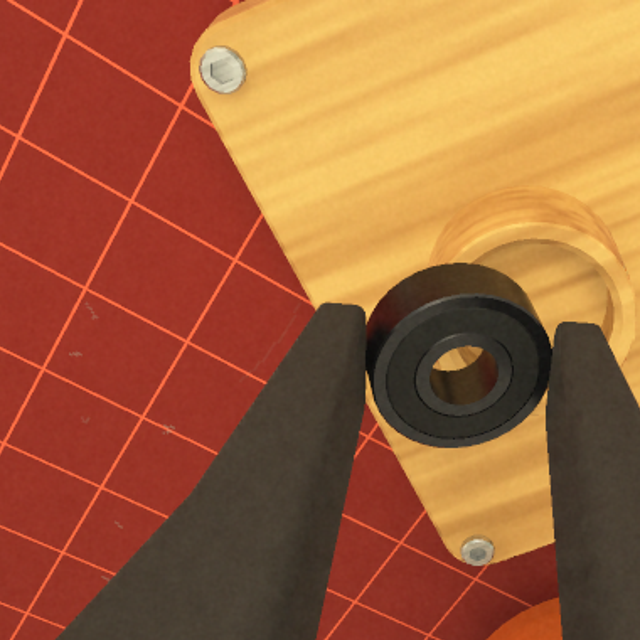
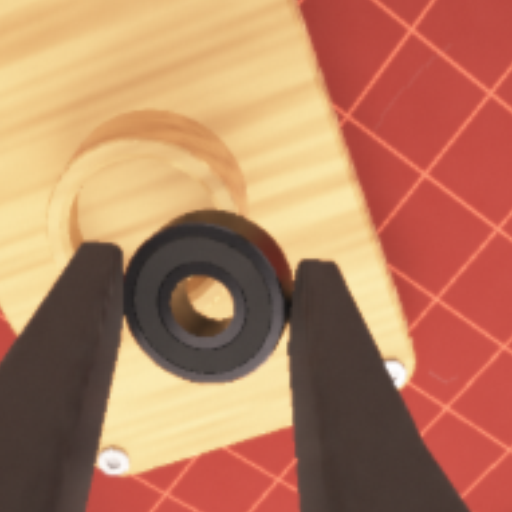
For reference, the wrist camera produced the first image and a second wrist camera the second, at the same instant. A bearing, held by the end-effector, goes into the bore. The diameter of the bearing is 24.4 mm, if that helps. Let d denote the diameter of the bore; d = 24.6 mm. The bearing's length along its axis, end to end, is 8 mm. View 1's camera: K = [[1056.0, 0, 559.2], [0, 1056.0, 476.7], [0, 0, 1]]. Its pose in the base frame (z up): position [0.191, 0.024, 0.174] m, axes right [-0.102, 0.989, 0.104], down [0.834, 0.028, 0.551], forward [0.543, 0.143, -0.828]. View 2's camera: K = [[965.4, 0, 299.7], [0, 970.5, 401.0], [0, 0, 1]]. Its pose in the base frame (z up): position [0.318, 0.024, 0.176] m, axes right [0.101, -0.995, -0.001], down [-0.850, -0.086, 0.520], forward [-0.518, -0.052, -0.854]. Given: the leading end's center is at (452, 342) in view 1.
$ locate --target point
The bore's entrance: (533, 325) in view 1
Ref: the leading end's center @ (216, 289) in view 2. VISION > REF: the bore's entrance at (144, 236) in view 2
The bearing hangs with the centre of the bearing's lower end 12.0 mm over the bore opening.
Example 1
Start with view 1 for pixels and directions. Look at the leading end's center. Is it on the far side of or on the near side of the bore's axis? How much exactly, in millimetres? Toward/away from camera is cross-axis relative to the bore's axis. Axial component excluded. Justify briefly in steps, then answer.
View 1: leading end at (452, 342), bore at (533, 325)
View 2: leading end at (216, 289), bore at (144, 236)
Let g be the gap along the axis, d the offset away from view 1's camera, and s the offset to the right in view 1
s ≈ -11.8 mm
In view 1 it looks 0.2 mm out along the axis: 0.44 g + 0.9 d + 0.08 s = 0.2
In view 2 it looks 3.4 mm out along the axis: 0.4 g - 0.81 d + 0.43 s = 3.4
Solving: g = 11.9 mm, d = -4.6 mm
So: near side, 4.6 mm

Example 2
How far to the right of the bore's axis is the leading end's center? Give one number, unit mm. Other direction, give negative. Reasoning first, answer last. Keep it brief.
Leading end at (452, 342), bore at (533, 325)
Gap along the axis ≈ 12.0 mm
Pushed straight in, it lands at (450, 306)
Its miss has a component of 80.2 px left
Scale that way ≈ 6.78 px/mm
Offset = 80.2 / 6.78 = 11.8 mm
So: -11.8

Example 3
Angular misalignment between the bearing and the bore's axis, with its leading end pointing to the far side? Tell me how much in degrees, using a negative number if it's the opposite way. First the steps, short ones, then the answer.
Leading end at (452, 342)
10 mm back along its center line: (467, 384)
If it were straight, that would be at (453, 377)
The difference has a component of 9.2 px to the far side
At about 6.84 px/mm, that's 9.2 / 6.84 = 1.3 mm
Its back end leans asin(1.3 / 10) = 7° that way, so its leading end points to the near side
So: -7

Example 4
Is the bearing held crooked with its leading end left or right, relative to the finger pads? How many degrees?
left, 14°
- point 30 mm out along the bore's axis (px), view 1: (553, 428)
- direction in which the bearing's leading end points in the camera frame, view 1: [-0.27, -0.63, 0.73]
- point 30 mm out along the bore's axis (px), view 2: (113, 321)
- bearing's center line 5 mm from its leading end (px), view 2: (207, 299)
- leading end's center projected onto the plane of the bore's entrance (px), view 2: (221, 258)

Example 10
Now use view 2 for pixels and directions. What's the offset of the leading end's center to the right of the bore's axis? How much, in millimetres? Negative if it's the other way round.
12.7

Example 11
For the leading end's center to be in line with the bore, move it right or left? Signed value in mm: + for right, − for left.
-12.7

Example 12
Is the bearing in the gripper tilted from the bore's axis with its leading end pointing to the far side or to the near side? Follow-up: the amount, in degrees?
far side, 4°

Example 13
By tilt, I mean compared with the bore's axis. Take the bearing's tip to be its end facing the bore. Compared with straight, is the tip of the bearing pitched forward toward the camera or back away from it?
The tip is pitched back away from the camera.
